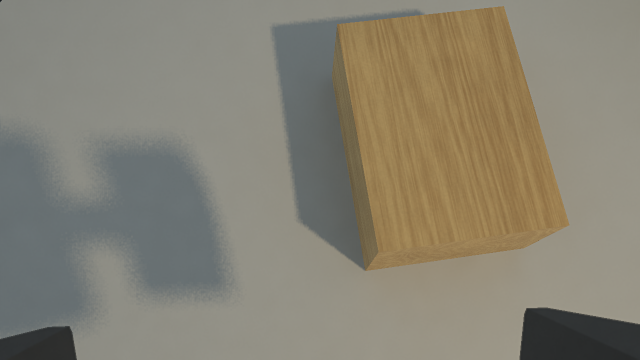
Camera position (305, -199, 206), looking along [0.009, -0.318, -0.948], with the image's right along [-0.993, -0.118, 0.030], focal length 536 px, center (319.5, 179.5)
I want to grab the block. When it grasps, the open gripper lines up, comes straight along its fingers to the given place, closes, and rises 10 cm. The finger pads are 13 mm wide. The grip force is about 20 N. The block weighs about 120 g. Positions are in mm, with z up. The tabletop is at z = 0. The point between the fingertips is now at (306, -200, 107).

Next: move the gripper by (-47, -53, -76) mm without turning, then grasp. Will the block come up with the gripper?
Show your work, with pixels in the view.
Open fingertips: (344, 212) and (570, 205)
Their height above the table: 31 mm
Way in: clear.
The fingers overlap it by 13 mm from their tips.
Width at the pads: 64 mm
Once gripped, the pads press on it head-on.
Weight: about 120 g
Center of mass: (433, 140)
The pads can hold that.
Answer: Yes

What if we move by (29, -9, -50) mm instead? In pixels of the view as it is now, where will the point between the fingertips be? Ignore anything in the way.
(199, 304)

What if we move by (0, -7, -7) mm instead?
(307, 310)
